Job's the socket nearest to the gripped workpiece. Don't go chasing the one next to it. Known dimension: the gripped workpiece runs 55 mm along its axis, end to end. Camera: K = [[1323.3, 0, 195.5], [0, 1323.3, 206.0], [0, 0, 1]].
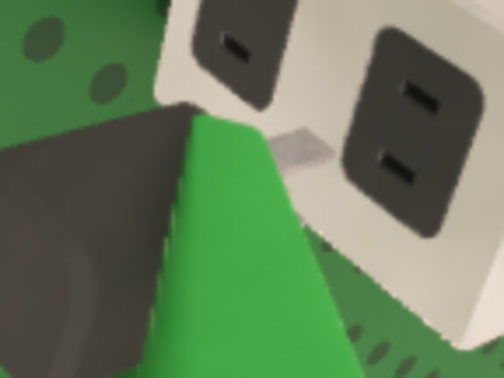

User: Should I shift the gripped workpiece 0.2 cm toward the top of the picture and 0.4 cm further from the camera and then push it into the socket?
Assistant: Not yet. That move goes the wrong way. Tilt the gripped workpiece's rear end 5° further from the camera, pivoting on its tip. Twist it 6° anticlockwise, as seen from its rear end. Shift the gripped workpiece 0.2 cm toward the top of the picture and 0.4 cm nearer to the camera. Then slide it straight in.
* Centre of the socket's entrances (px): (407, 133)
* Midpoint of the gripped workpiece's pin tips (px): (306, 177)
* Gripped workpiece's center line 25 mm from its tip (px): (183, 220)
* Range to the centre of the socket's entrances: 20.3 cm
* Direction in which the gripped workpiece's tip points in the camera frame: [0.70, -0.24, 0.67]
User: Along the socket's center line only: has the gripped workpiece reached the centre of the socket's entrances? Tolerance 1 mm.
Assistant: No
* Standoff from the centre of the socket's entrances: 1.9 cm
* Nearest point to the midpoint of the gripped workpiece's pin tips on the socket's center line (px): (317, 159)
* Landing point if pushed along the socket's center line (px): (394, 151)
